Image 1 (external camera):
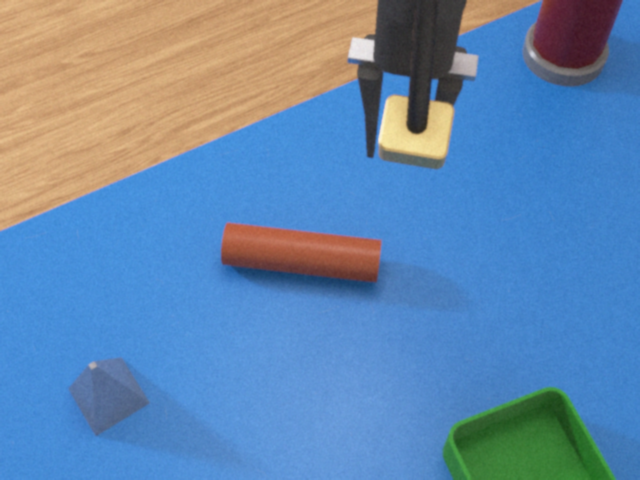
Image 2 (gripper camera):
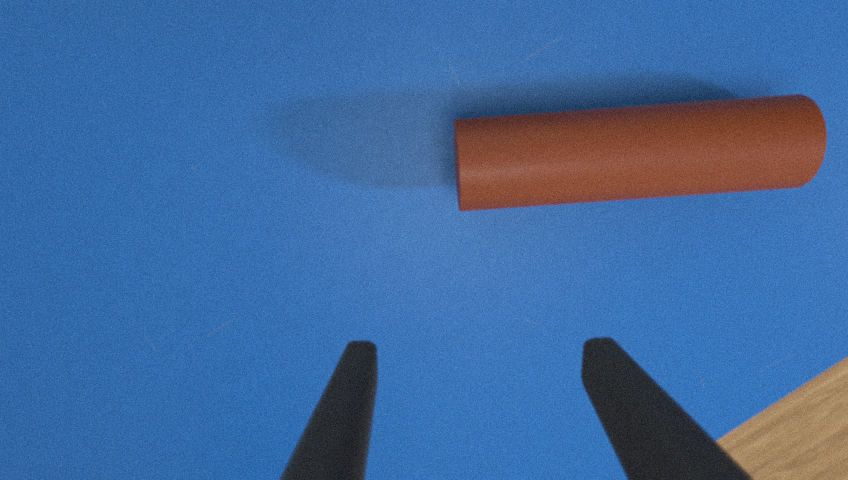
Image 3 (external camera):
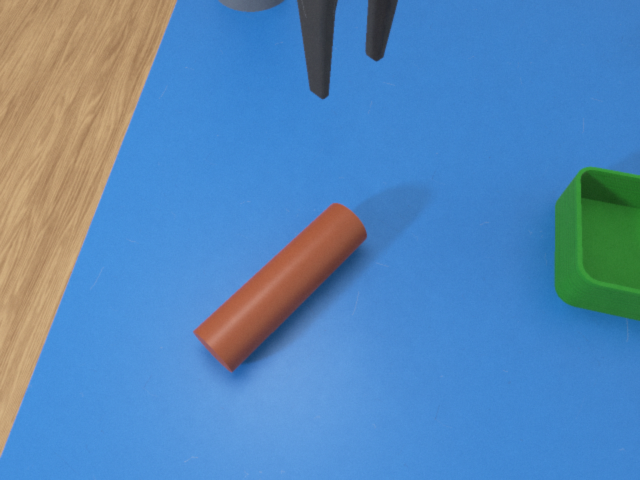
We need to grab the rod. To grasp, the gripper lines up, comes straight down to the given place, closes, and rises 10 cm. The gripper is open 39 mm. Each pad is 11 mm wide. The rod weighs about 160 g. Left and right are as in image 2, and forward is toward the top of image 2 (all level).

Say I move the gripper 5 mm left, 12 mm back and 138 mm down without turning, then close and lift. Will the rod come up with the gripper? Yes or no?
No

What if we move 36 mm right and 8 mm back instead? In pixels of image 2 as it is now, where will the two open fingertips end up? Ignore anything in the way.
[561, 400] and [761, 397]

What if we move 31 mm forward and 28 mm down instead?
[385, 177] and [559, 175]

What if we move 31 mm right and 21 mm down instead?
[522, 315] and [693, 313]

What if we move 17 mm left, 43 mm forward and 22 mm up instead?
[219, 153] and [523, 149]

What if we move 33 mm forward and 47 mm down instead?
[389, 154] and [540, 151]

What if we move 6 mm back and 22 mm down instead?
[386, 338] and [552, 335]
